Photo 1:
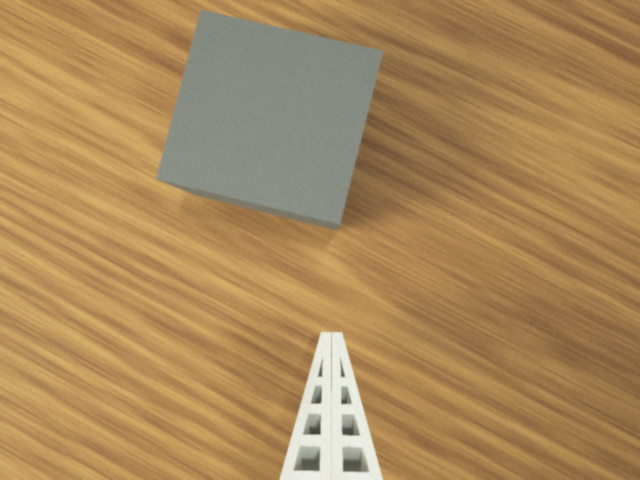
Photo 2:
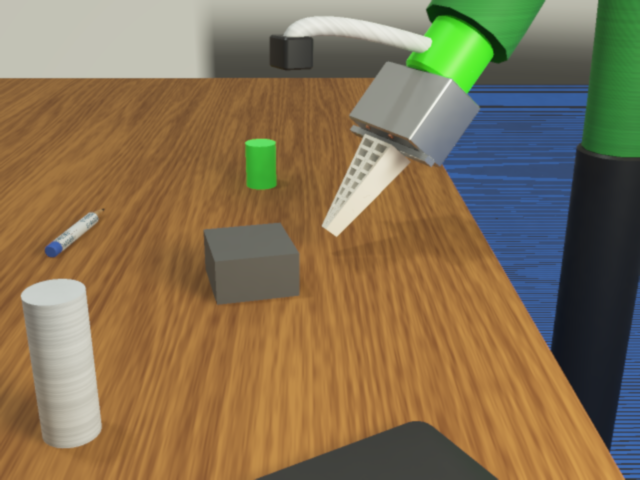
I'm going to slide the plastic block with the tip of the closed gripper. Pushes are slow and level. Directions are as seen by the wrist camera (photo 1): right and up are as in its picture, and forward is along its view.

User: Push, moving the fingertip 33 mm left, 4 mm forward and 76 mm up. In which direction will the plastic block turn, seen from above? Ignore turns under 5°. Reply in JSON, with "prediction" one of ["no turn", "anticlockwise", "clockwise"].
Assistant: {"prediction": "clockwise"}

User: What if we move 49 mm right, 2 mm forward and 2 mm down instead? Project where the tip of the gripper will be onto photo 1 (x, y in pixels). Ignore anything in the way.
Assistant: (460, 345)
